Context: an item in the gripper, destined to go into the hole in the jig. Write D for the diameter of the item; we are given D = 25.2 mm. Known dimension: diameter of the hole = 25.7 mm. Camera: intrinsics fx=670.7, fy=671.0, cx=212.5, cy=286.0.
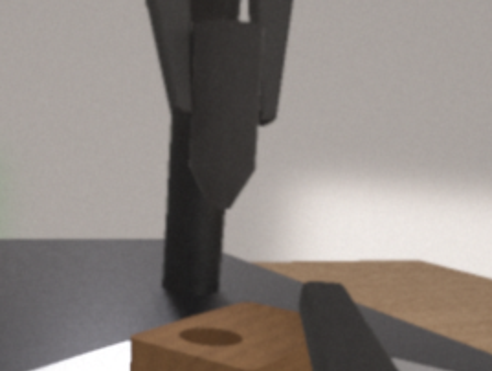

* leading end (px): (220, 208)
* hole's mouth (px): (210, 336)
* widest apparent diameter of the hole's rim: 64 px
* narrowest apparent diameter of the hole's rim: 18 px
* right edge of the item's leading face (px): (230, 208)
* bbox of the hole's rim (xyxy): [178, 327, 242, 346]
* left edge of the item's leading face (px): (210, 207)
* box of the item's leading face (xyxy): [210, 207, 230, 209]
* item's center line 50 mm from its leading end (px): (227, 72)
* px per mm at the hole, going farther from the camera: 0.7
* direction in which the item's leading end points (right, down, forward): [-0.05, 0.98, 0.17]
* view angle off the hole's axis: 74 degrees
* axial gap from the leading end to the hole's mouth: 5.10 cm
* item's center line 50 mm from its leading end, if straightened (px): (230, 72)
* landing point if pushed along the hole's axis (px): (210, 336)

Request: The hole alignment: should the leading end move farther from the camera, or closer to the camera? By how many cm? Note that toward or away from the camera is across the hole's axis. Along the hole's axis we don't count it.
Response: Unclear from this view: probably between 0.90 cm closer and 0.30 cm farther. A closer look or another angle would help.
